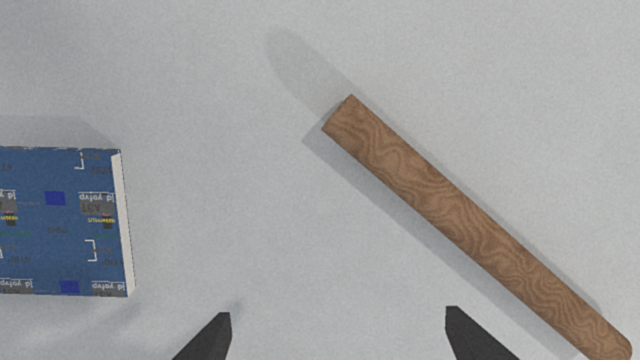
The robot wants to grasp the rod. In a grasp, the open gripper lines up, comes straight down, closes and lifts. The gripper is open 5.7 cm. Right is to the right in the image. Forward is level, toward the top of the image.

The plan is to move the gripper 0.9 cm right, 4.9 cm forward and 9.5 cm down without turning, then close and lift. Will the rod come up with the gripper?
No.
